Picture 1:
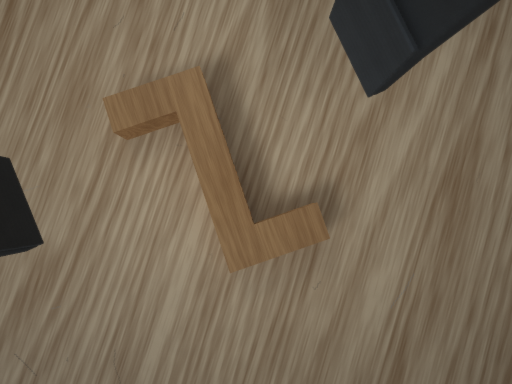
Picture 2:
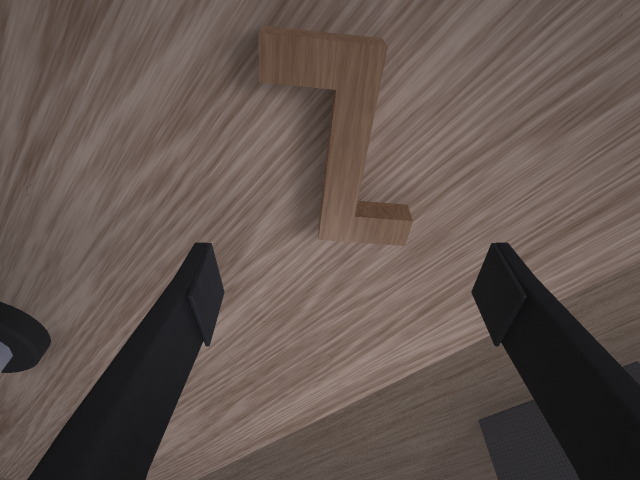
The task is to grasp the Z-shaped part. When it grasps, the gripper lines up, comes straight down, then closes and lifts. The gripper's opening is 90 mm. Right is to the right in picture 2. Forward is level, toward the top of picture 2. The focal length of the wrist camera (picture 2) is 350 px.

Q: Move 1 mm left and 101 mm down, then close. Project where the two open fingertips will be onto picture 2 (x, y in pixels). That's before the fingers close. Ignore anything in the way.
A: (256, 141) and (416, 141)

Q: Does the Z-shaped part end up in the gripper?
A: Yes

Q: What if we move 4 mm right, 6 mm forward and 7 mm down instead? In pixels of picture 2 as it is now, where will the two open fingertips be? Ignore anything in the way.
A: (232, 240) and (490, 240)

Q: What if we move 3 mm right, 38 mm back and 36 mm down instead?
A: (255, 272) and (437, 271)
